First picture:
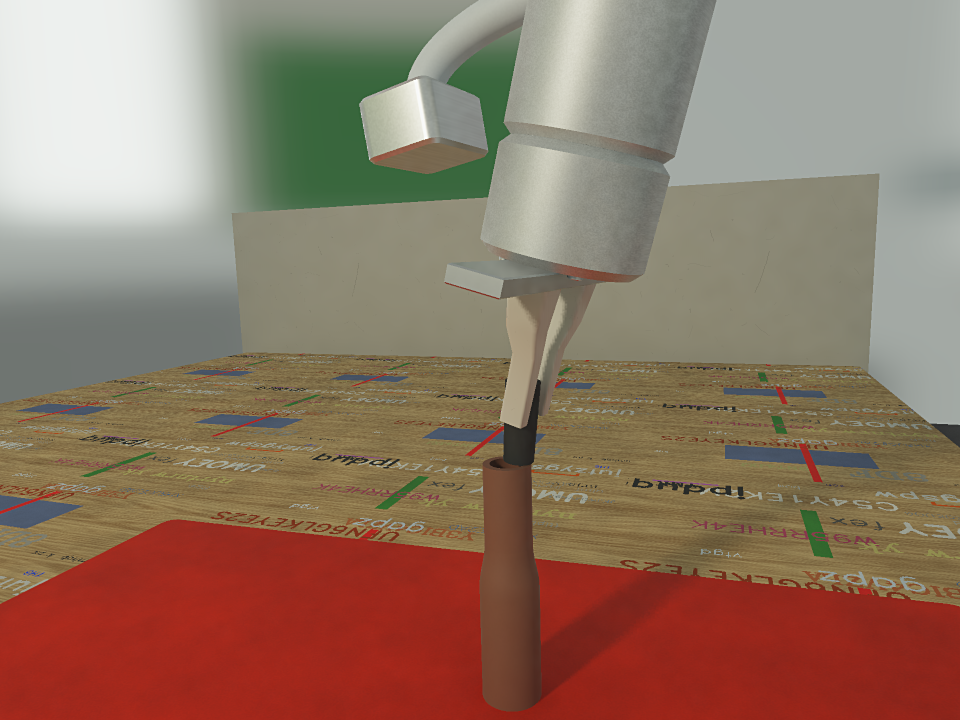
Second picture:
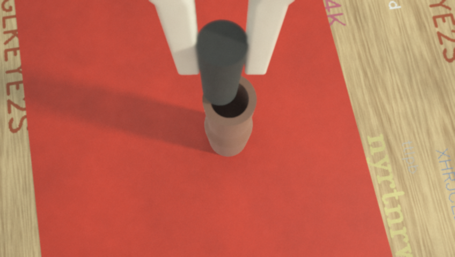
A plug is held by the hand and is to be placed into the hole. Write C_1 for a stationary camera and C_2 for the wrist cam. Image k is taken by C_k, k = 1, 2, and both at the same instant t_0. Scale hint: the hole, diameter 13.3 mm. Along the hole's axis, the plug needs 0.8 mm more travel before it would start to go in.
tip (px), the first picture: (518, 459)
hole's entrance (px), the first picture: (506, 463)
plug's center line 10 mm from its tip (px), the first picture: (520, 435)
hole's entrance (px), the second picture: (229, 99)
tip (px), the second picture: (219, 89)
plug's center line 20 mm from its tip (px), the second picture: (221, 62)
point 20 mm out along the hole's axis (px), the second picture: (230, 81)
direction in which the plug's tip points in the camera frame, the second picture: [-0.05, 0.26, 0.96]
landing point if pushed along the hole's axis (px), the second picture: (219, 89)
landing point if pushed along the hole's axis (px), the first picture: (518, 461)
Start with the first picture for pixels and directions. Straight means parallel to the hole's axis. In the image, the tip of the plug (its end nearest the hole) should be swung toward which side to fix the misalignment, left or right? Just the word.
right
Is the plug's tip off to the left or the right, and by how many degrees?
The left, 4.0°
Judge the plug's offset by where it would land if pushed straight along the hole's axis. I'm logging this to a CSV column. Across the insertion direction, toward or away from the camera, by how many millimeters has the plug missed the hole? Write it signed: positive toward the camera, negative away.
-1.5
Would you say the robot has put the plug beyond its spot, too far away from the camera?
Yes
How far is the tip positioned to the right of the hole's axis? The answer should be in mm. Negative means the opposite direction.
4.5
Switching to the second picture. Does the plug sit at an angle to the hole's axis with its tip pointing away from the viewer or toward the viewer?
toward
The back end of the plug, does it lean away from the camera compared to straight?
Yes
